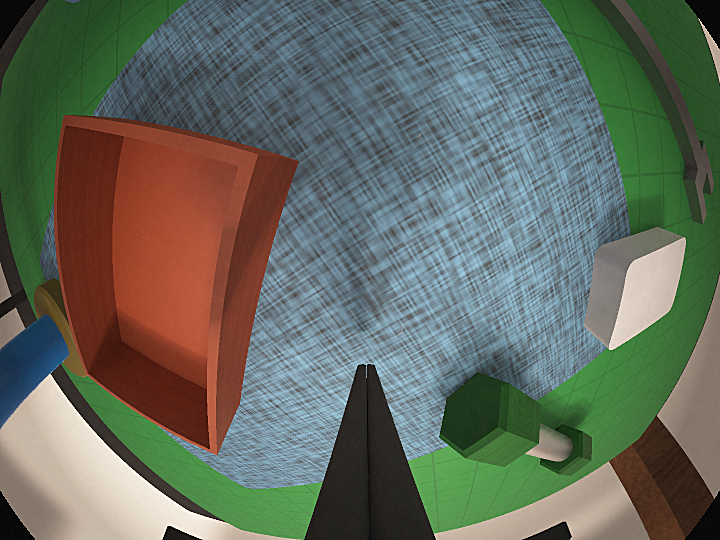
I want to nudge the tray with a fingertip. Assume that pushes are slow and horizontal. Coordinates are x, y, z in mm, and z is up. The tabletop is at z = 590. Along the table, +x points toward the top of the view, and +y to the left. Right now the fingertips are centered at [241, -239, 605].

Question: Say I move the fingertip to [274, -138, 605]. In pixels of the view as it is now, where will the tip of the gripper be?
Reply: [149, 292]

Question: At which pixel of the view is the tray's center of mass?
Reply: [153, 290]

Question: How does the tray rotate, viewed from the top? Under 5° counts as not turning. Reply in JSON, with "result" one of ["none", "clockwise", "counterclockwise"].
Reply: {"result": "none"}
